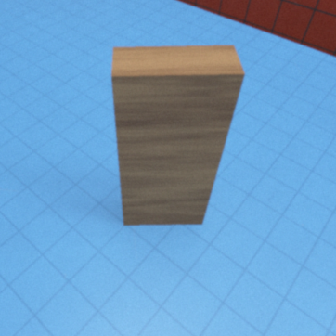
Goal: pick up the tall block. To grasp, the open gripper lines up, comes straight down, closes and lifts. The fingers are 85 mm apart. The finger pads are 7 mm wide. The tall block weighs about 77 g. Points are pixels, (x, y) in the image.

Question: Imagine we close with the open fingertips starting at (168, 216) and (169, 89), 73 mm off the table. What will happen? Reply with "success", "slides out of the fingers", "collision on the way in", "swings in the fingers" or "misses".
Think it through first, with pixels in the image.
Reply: Way in: clear.
The fingers overlap it by 45 mm from their tips.
Width at the pads: 21 mm
Once gripped, the pads press on it head-on.
Weight: about 77 g
Center of mass: (167, 154), 1 mm horizontally from the middle of where it's gripped
The pads can hold that.
Answer: success
